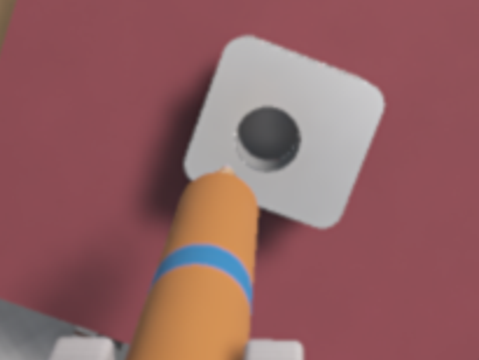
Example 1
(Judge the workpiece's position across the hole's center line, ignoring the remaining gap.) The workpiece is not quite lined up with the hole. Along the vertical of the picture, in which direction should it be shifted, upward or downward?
Upward

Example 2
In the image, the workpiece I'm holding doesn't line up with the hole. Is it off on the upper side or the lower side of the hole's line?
lower

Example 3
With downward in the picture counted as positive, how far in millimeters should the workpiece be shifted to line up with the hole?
-2.9 mm

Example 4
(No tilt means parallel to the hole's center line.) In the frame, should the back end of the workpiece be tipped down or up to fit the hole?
up

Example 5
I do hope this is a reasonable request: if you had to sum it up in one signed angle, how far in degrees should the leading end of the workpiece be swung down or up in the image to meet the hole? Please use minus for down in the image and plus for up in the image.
-6°

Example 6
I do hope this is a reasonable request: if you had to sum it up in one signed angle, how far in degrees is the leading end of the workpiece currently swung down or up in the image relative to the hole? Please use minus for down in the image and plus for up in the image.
+6°

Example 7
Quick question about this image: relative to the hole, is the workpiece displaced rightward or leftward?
It's displaced leftward.
